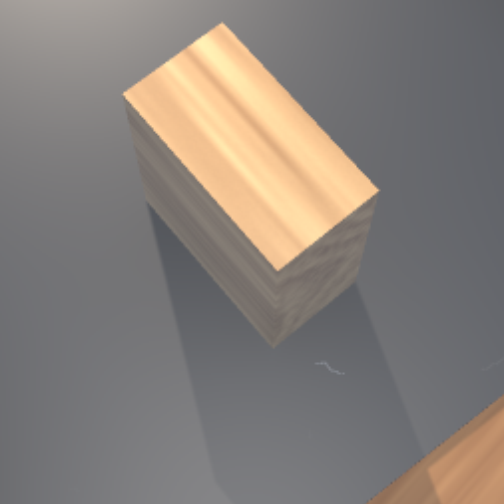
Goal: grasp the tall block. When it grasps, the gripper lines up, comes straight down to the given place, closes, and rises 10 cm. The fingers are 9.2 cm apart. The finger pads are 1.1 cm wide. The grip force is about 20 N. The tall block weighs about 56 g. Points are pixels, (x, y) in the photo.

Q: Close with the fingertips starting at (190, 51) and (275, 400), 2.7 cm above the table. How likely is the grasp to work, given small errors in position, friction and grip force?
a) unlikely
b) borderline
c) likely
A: b
